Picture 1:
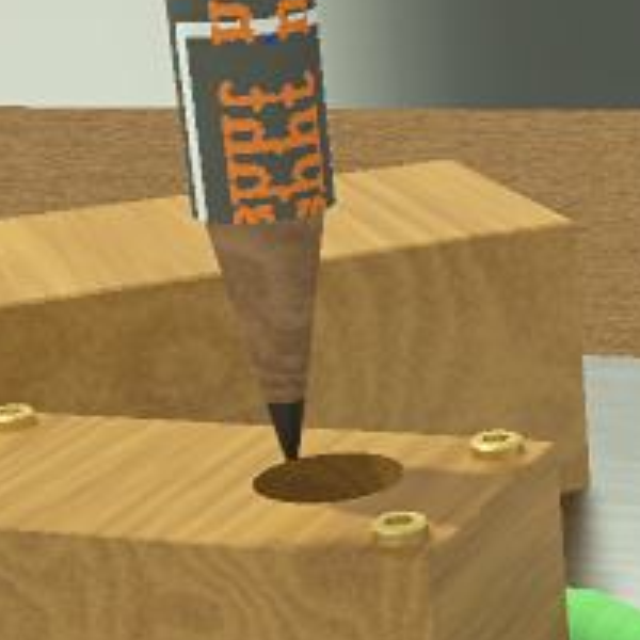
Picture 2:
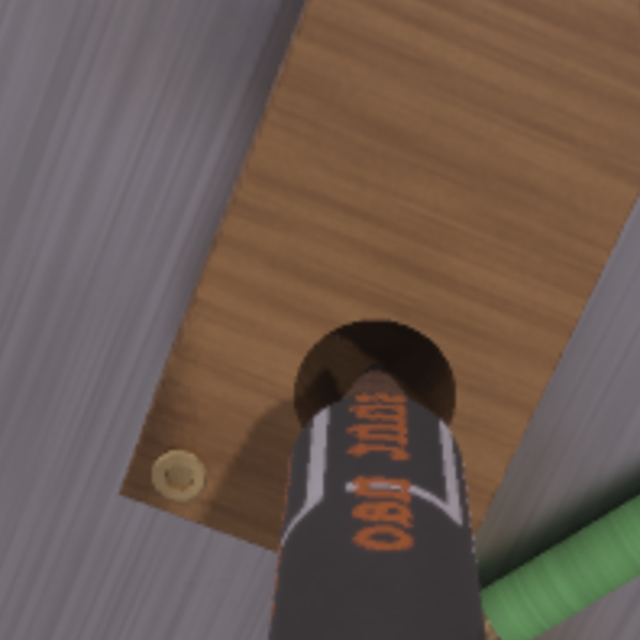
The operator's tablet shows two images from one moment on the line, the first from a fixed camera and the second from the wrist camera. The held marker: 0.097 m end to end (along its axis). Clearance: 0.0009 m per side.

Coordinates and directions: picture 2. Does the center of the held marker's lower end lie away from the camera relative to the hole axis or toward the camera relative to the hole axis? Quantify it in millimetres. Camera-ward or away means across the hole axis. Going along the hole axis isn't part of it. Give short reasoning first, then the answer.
Picture 2: leading end at [375, 369], hole at [375, 396]
Picture 1: leading end at [291, 458], hole at [328, 477]
Let g be the gap along the axis, d the offset away from picture 2's camera, and s the offset to the right in picture 2
s ≈ 0.1 mm
In picture 2 it looks -2.9 mm out along the axis: 0.34 g + 0.94 d = -2.9
In picture 1 it looks 2.6 mm out along the axis: 0.95 g - 0.03 d + 0.32 s = 2.6
Solving: g = 2.6 mm, d = -4.0 mm
Answer: toward, 4.0 mm

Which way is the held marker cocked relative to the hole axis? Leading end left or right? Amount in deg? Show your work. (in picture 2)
Leading end at [375, 369]
50 mm back along its center line: [376, 575]
If it were straight, that would be at [376, 575]
The difference has a component of 0.0 px left
At about 12.56 px/mm, that's 0.0 / 12.56 = 0.0 mm
Its tail end leans asin(0.0 / 50) = 0° that way
Answer: 0 deg
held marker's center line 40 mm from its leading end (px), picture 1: [253, 111]
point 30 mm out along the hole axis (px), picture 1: [301, 222]
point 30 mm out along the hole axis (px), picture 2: [375, 507]
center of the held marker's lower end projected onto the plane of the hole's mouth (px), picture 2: [375, 361]
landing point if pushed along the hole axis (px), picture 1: [294, 479]
